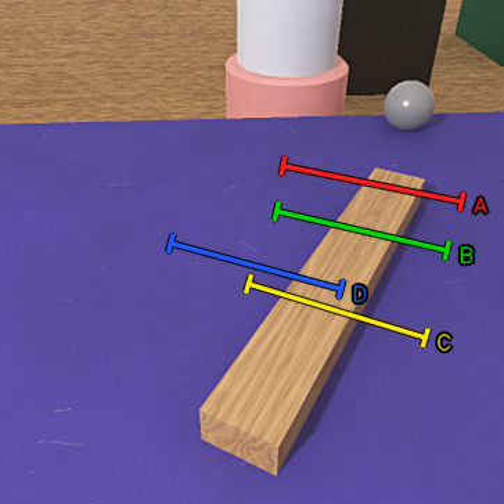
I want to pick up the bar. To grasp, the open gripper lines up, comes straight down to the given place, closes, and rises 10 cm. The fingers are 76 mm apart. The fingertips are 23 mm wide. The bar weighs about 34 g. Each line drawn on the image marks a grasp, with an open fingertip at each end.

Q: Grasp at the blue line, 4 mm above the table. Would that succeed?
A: No.
